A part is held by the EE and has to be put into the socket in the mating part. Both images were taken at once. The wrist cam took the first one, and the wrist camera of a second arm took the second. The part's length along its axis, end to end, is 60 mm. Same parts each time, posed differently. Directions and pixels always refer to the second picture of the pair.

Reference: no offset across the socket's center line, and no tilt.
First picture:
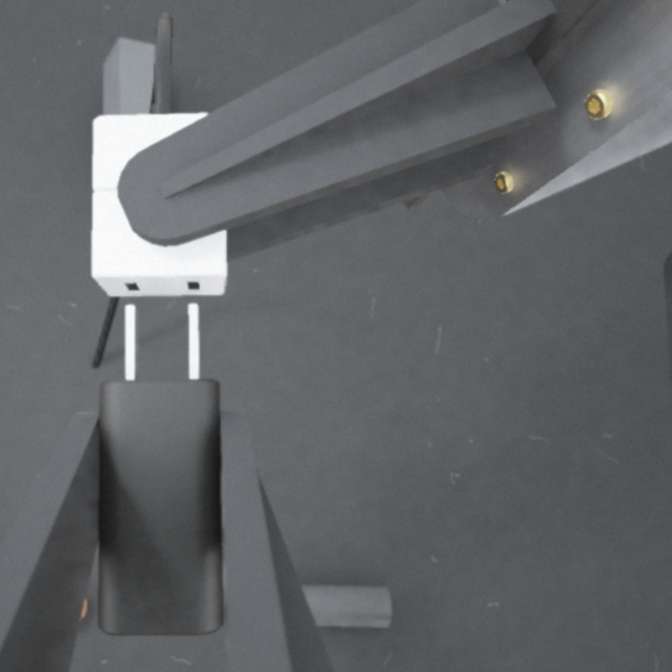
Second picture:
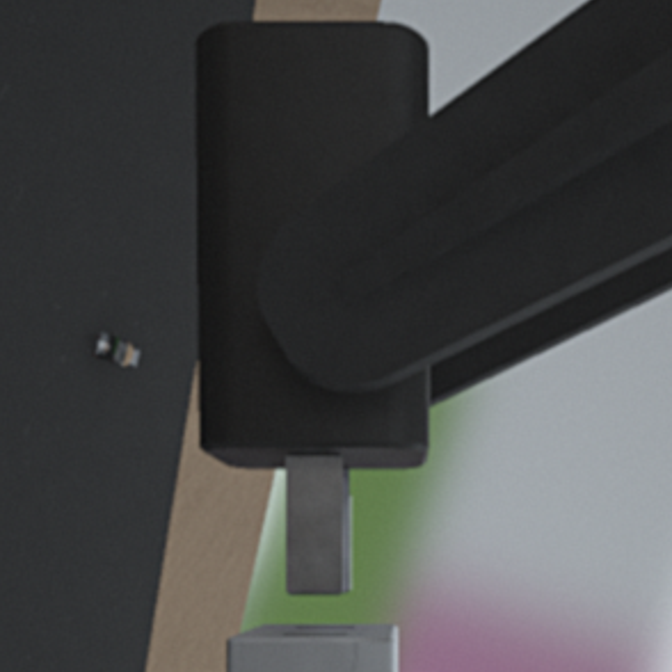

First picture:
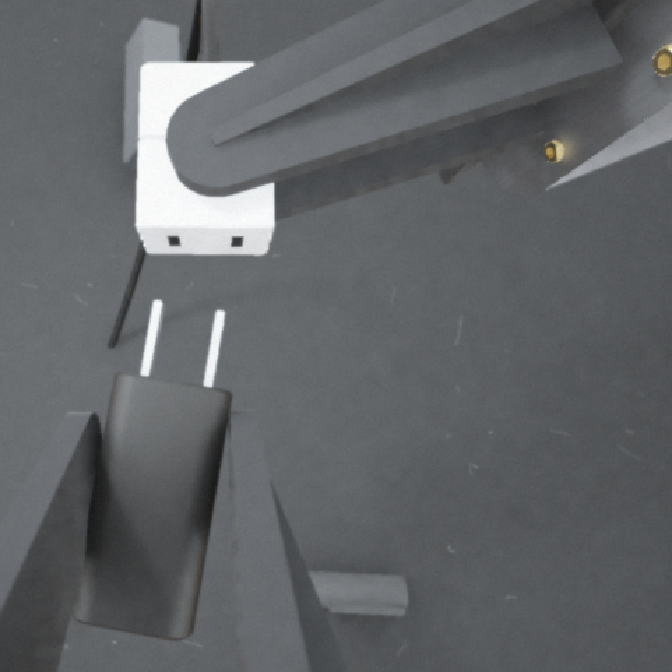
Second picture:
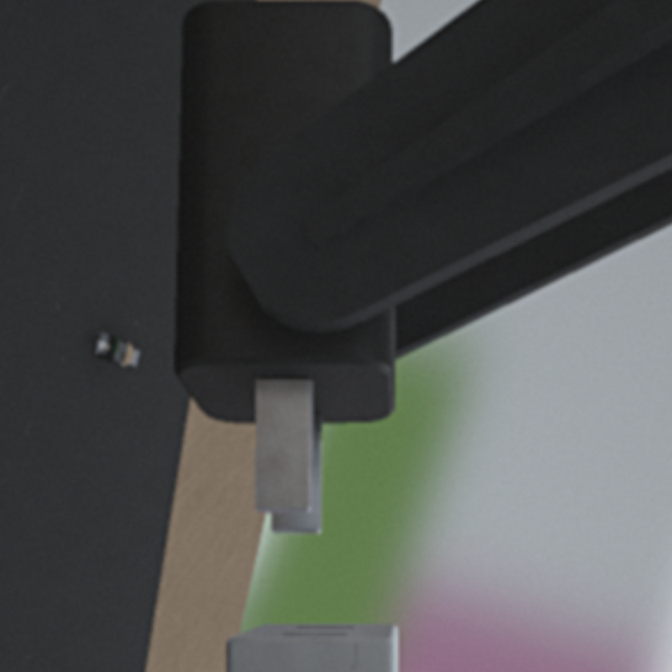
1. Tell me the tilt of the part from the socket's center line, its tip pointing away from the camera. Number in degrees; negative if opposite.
-8.7
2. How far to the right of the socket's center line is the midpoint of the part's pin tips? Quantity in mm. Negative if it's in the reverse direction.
-3.6
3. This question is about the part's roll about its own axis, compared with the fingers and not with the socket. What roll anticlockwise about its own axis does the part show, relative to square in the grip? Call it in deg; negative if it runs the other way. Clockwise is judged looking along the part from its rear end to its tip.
0.0
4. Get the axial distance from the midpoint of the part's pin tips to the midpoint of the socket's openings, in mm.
12.9 mm
